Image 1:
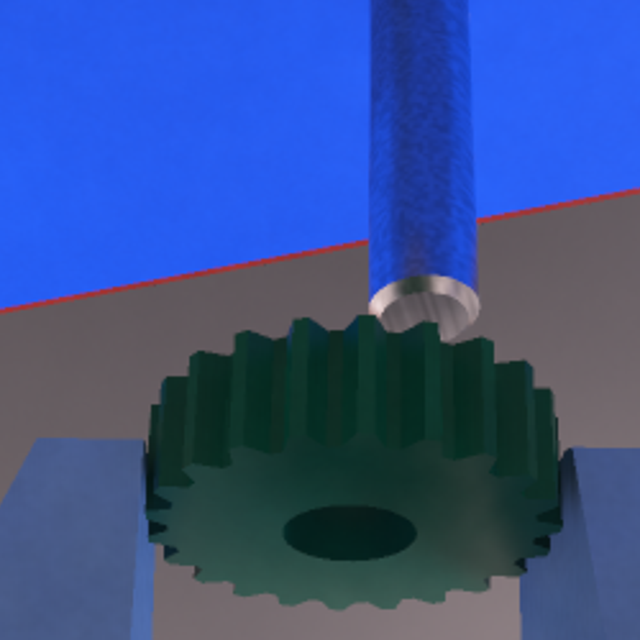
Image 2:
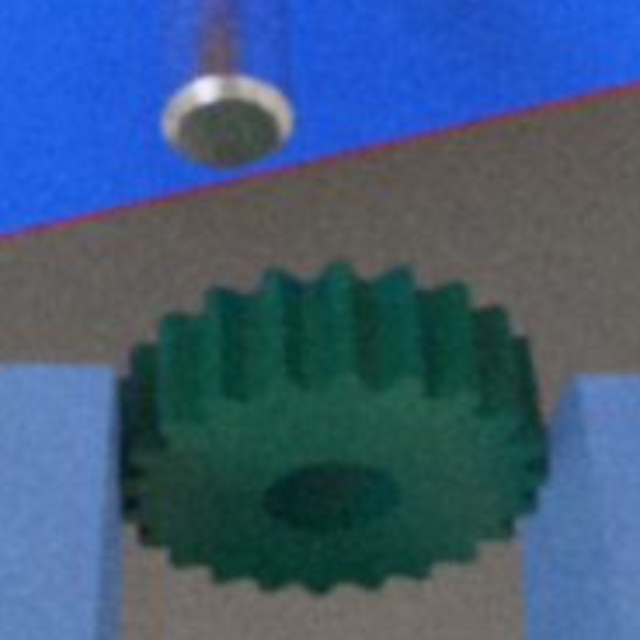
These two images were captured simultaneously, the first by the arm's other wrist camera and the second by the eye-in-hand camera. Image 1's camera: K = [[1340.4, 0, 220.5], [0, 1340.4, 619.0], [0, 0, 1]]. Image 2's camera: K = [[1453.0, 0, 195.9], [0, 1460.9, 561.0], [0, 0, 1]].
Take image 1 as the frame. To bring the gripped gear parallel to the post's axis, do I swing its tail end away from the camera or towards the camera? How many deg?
towards, 3 deg
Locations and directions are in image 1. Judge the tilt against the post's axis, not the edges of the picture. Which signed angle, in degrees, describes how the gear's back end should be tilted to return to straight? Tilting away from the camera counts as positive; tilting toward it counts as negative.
-3°
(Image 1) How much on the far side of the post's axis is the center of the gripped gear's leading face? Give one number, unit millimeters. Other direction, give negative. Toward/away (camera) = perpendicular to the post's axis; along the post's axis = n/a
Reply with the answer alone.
-8
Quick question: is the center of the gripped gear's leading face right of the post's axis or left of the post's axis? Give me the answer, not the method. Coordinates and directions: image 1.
left
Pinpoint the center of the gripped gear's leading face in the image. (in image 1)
(350, 429)
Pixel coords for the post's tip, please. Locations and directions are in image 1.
(423, 319)
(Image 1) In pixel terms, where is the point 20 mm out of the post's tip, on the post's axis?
(427, 571)
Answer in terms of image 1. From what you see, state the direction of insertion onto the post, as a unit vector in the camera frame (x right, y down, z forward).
[0.05, -0.91, 0.41]
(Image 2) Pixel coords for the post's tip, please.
(227, 134)
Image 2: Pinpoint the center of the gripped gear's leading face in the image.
(324, 395)
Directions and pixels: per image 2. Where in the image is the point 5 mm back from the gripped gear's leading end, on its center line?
(329, 466)
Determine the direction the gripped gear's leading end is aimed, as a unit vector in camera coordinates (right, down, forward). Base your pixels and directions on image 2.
[-0.01, -0.88, 0.47]
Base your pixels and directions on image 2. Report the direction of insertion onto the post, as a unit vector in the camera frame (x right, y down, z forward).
[-0.01, -0.91, 0.42]
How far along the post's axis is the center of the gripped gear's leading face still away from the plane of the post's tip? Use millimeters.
14 mm
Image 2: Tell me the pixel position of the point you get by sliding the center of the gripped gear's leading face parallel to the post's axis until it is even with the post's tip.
(314, 209)
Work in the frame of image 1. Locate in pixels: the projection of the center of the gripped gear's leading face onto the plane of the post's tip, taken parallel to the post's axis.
(352, 251)
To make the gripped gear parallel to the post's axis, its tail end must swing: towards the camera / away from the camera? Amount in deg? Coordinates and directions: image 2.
away, 3 deg
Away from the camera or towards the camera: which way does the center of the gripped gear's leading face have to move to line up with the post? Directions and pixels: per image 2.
towards
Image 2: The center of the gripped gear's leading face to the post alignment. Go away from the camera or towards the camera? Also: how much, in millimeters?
towards, 7 mm
